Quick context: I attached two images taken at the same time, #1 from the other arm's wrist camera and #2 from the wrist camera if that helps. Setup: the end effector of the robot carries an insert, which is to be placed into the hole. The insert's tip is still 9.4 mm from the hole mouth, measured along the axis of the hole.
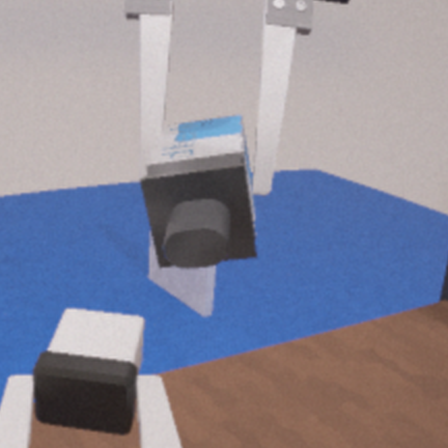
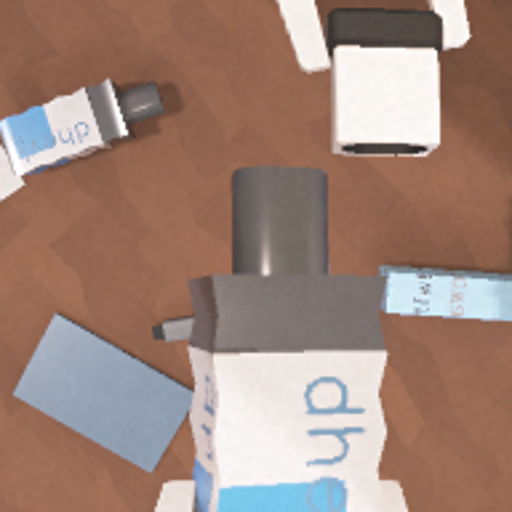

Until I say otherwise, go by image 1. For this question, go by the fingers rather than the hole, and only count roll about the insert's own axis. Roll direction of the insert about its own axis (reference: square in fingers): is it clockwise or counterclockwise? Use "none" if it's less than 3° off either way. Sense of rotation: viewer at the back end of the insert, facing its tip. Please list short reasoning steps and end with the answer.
Across its tip, its midline runs from [165, 252] to [226, 245]
Square in the fingers, that would run from [164, 245] to [227, 252]
So it's rolled about 14° clockwise
Answer: Clockwise
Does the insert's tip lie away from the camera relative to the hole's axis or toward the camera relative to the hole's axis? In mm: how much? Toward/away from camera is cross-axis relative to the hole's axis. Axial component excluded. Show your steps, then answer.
Image 1: tip at [195, 249], hole at [104, 336]
Image 2: tip at [279, 171], hole at [384, 148]
Let g be the gap along the axis, d the offset away from image 1's camera, and s the offset to the right in image 1
s ≈ 18.6 mm
In image 1 it looks 29.8 mm out along the axis: 0.59 g - 0.8 d + 0.07 s = 29.8
In image 2 it looks 4.0 mm out along the axis: 0.98 g + 0.19 d + 0.01 s = 4.0
Solving: g = 9.4 mm, d = -28.7 mm
Answer: Toward, 28.7 mm
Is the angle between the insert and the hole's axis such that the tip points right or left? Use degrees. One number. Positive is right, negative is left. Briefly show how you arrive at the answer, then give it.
Tip at [195, 249]
50 mm back along its center line: [204, 182]
If it were straight, that would be at [204, 182]
The difference has a component of 0.0 px left
At about 2.97 px/mm, that's 0.0 / 2.97 = 0.0 mm
Its back end leans asin(0.0 / 50) = 0° that way
Answer: 0
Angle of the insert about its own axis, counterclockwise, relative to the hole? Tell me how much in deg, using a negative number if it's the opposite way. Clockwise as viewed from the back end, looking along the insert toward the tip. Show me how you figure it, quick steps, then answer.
Across its tip, its midline runs from [165, 252] to [226, 245]
Matched to the hole, that would run from [164, 245] to [227, 252]
So it's rolled about 14° clockwise
Answer: -14
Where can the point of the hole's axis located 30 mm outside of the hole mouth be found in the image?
[121, 283]
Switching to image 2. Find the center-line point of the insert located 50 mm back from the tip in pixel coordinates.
[281, 437]
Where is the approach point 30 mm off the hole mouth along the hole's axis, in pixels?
[386, 284]
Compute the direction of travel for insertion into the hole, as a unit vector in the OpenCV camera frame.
[-0.01, -0.99, -0.15]
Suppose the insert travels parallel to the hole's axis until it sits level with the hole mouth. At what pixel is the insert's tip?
[279, 123]
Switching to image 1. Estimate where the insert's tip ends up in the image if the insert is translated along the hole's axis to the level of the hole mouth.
[193, 265]
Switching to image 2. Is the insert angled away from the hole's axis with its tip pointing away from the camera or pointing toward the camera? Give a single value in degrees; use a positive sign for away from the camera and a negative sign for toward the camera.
0
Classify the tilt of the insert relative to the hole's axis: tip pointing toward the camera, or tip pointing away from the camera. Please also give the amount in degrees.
0°
